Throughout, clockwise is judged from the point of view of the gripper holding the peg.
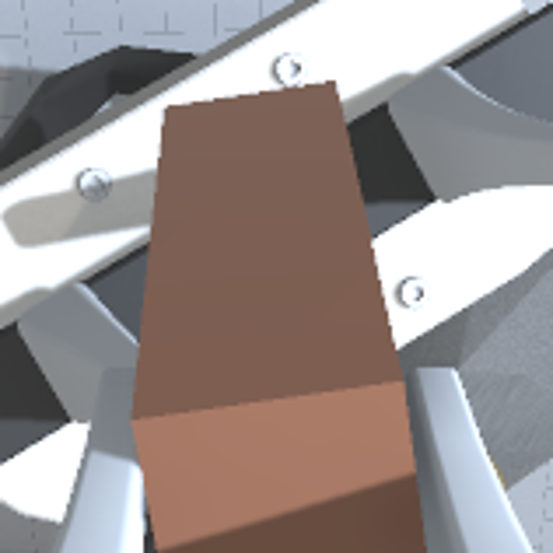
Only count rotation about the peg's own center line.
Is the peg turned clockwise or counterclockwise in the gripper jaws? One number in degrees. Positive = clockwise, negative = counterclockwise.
-9
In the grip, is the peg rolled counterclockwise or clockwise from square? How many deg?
9 degrees counterclockwise
